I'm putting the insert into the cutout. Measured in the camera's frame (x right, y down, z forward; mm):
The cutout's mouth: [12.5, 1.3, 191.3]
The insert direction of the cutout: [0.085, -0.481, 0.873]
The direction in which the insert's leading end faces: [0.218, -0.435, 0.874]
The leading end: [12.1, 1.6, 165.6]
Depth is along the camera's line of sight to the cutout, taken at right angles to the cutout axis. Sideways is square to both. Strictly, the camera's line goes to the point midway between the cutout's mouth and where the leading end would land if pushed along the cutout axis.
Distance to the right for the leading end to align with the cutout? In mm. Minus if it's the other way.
-1.3
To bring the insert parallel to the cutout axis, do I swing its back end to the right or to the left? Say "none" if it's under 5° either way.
Right
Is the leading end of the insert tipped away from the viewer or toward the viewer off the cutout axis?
Away
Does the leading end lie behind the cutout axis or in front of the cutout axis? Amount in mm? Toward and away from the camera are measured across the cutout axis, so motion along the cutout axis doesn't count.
12.2 mm in front
